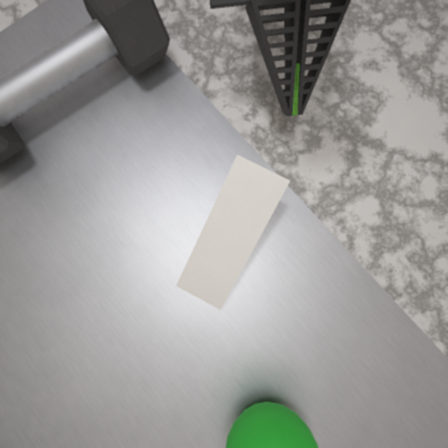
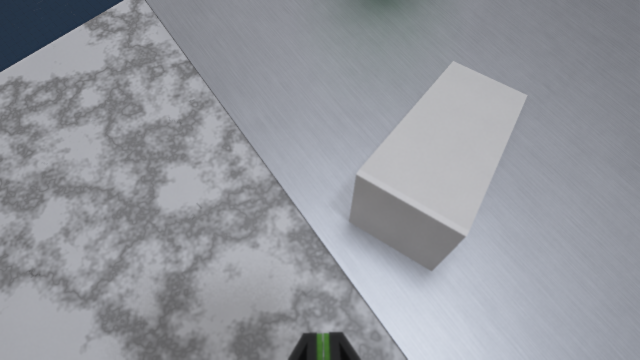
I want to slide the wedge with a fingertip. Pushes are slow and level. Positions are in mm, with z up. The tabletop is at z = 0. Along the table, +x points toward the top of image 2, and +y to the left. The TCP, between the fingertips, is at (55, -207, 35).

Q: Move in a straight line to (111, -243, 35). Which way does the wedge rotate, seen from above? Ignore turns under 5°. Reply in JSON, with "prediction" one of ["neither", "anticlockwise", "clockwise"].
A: {"prediction": "neither"}

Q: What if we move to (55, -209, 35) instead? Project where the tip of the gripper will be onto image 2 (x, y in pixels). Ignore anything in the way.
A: (332, 346)

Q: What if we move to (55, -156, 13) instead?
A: (166, 351)
